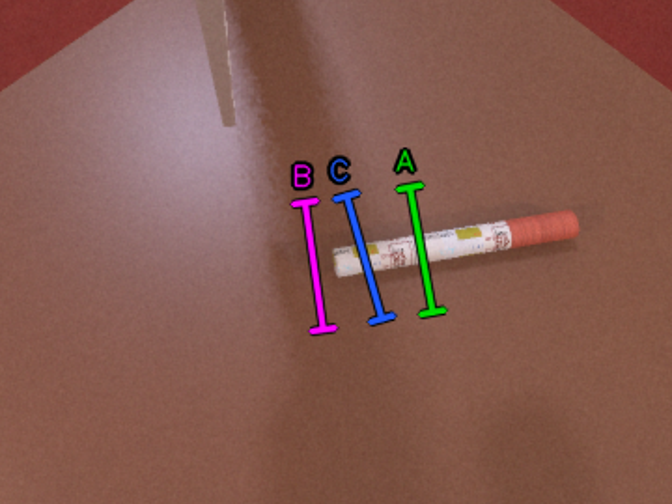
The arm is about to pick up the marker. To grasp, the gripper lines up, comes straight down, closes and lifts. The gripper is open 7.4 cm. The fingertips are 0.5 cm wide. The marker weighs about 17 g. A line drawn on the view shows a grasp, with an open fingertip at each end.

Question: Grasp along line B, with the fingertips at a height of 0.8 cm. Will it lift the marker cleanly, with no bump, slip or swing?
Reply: No.
